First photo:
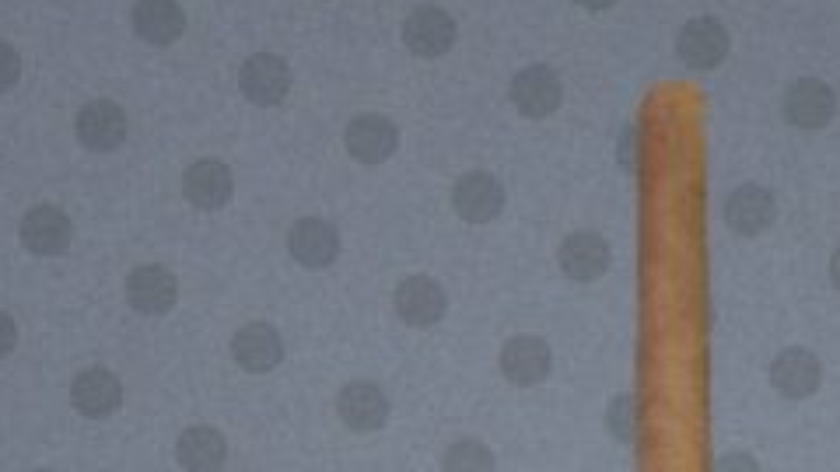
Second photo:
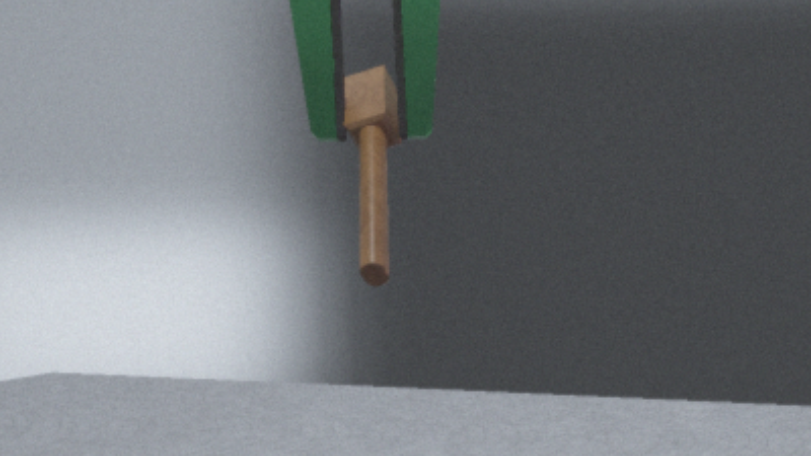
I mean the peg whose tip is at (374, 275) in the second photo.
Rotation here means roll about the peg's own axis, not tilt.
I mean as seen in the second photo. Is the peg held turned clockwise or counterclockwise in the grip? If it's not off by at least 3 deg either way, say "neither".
counterclockwise
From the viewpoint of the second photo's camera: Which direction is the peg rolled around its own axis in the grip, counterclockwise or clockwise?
counterclockwise
